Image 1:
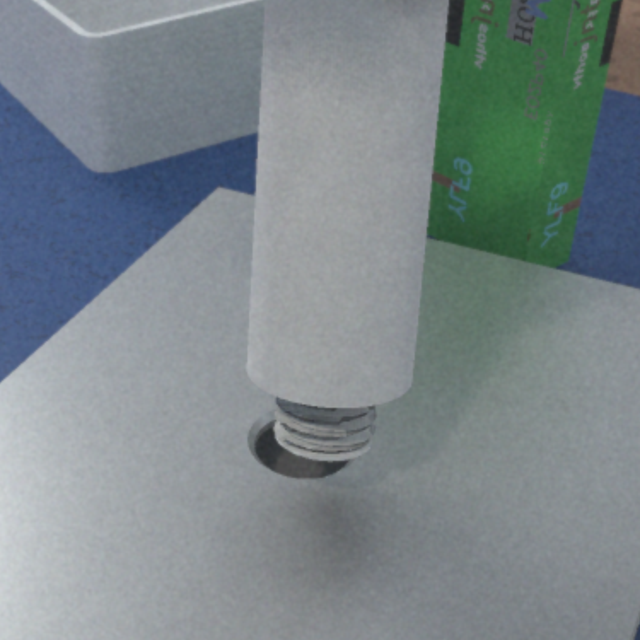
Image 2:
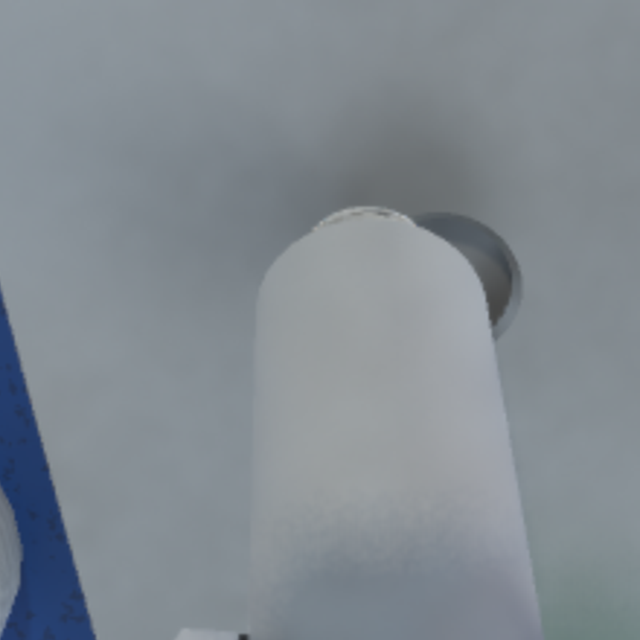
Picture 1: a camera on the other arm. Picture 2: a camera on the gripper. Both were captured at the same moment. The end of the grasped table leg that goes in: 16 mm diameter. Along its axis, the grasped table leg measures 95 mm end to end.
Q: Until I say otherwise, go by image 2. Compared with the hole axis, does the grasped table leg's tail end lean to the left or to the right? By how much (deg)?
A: right, 9°
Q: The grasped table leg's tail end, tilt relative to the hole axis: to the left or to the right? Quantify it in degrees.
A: right, 9°
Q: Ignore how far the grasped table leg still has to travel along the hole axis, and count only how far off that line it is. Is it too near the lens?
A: Yes
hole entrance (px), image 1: (303, 440)
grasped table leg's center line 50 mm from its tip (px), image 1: (346, 128)
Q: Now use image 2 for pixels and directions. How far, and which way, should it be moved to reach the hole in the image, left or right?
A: 9.2 mm right
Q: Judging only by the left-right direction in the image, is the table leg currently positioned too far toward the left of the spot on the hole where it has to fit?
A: Yes
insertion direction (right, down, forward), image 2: [0.30, -0.28, 0.91]
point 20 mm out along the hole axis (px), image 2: (432, 349)
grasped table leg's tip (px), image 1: (323, 439)
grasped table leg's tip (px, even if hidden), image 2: (366, 260)
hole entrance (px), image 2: (441, 285)
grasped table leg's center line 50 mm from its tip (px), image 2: (386, 549)
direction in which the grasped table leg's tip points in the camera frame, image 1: [0.01, 0.93, 0.38]
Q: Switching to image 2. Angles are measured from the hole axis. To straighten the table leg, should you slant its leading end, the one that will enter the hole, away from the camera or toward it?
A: away
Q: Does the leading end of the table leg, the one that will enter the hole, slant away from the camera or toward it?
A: toward
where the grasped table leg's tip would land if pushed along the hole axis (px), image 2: (373, 234)
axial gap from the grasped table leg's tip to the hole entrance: 9.3 mm
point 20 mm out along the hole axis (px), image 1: (307, 347)
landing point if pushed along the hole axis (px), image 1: (320, 481)
